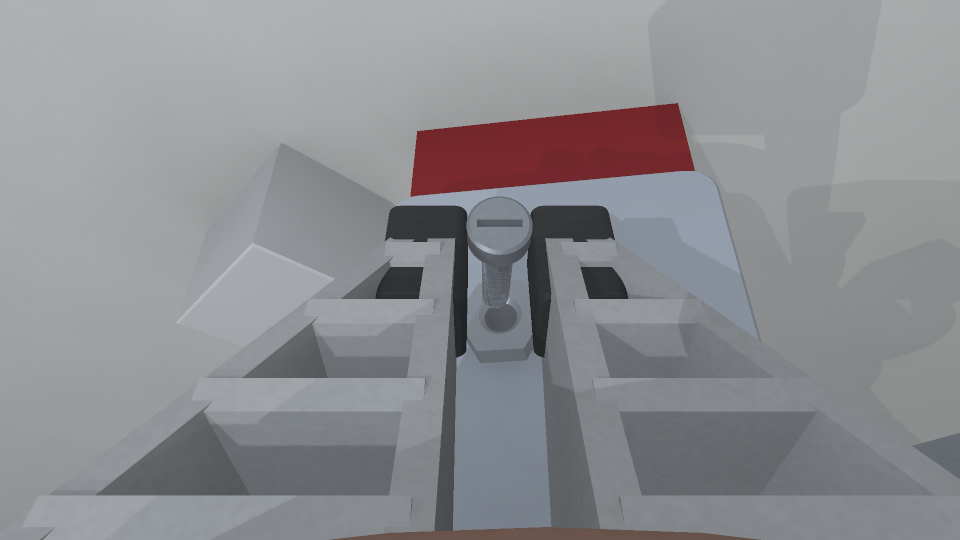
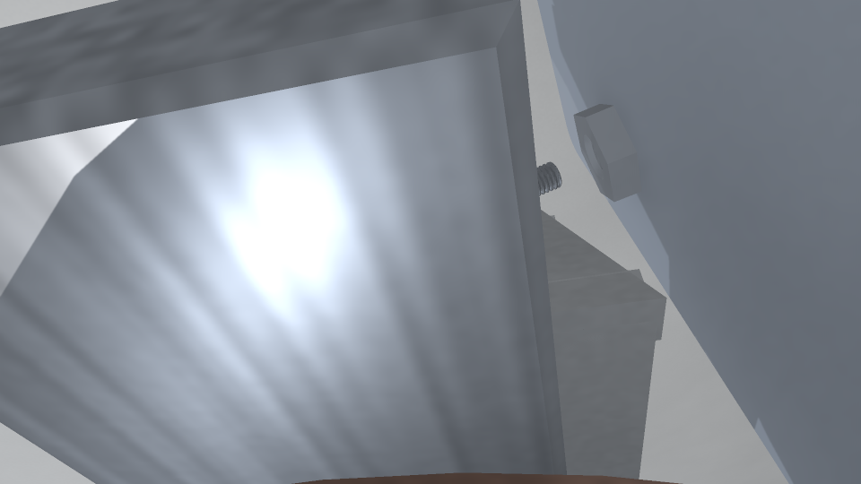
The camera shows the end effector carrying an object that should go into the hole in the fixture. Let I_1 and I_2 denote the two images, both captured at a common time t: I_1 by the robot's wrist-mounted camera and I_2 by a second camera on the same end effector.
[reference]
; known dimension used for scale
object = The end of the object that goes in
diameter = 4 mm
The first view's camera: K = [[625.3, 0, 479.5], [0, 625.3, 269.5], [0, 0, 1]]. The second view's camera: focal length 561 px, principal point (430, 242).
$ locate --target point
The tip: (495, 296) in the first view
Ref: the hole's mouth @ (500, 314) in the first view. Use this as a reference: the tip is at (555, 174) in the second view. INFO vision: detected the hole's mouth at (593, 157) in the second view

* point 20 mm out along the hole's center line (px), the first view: (480, 234)
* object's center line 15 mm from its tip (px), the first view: (498, 251)
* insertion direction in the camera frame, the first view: [0.15, 0.57, 0.81]
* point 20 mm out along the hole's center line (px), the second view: (459, 211)
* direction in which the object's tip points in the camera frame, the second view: [0.91, -0.39, 0.12]
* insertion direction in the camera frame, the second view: [0.92, -0.37, -0.12]
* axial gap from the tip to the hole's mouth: 5.7 mm
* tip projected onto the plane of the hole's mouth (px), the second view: (594, 158)
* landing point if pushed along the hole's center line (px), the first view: (500, 316)
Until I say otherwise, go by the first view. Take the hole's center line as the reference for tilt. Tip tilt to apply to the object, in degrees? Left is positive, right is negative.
-6°
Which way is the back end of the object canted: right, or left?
It's canted right.
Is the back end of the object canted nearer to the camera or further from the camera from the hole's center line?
nearer
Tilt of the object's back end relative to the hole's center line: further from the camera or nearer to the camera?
nearer
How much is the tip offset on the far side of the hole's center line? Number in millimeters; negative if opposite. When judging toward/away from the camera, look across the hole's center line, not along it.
-0.3
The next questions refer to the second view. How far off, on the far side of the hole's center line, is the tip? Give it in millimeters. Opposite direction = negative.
-0.2
